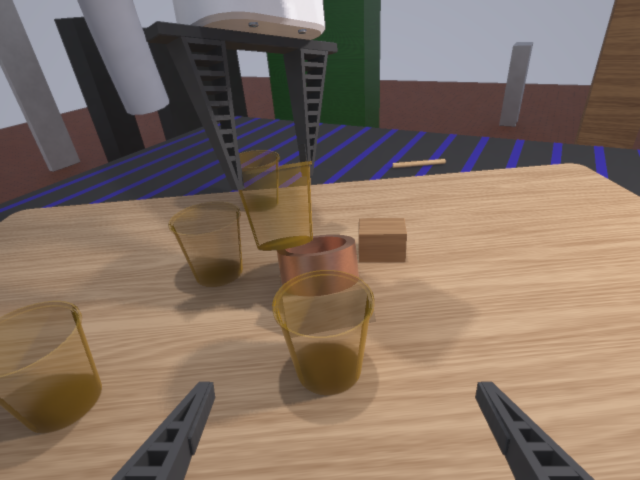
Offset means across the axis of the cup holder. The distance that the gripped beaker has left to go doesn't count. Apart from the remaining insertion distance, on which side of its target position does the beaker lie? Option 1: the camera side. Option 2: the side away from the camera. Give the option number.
1

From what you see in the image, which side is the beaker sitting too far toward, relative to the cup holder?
The left

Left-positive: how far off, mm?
20 mm

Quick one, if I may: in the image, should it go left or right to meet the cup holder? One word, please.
right

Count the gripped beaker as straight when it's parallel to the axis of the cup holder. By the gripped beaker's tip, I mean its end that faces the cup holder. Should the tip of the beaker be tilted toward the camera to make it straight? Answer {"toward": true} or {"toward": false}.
{"toward": false}

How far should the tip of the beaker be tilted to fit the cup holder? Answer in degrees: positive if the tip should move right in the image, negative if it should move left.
-1.7°

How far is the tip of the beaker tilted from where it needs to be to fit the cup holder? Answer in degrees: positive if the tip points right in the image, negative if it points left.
+1.7°
